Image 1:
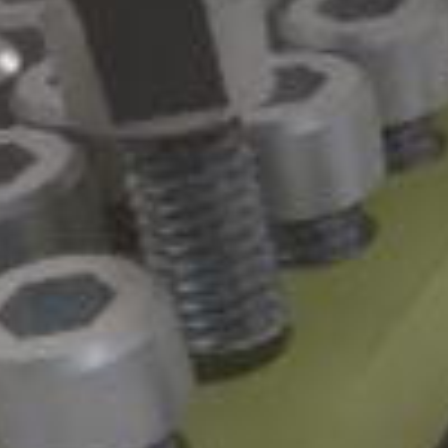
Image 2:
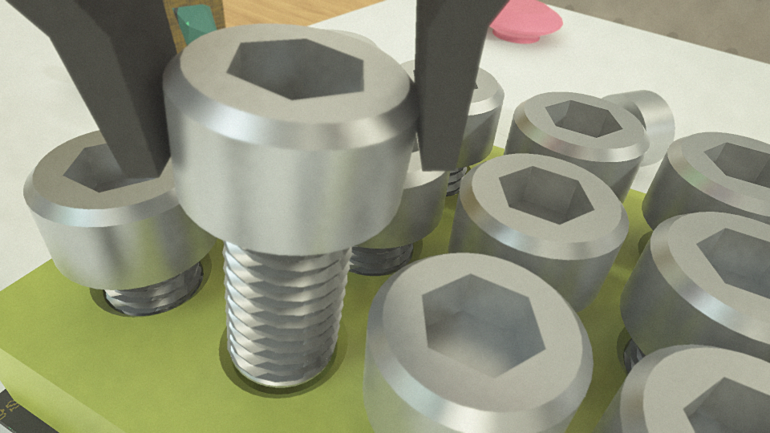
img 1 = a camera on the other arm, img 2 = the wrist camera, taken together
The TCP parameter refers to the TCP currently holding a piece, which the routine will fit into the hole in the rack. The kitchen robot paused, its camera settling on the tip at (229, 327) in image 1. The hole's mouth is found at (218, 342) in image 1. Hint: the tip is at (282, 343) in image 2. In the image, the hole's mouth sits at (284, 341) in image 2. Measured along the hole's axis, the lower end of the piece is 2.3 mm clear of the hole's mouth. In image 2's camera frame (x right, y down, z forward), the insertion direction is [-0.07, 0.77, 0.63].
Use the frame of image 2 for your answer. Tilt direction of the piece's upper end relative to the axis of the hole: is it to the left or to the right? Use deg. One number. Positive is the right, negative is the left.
5

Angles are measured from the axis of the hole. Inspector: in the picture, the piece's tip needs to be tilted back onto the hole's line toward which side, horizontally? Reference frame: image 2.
Right
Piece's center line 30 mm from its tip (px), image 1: (185, 150)
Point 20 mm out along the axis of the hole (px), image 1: (189, 232)
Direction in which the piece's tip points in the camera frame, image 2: [-0.16, 0.76, 0.62]

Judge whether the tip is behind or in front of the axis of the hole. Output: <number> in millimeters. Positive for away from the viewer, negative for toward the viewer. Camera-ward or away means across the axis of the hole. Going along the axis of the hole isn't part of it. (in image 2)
-2.2

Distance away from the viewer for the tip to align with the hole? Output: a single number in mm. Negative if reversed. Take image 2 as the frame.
2.2
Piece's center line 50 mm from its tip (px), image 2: (297, 101)
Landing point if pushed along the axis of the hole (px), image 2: (283, 350)
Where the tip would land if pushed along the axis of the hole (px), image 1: (232, 339)
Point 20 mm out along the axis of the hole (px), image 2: (278, 267)
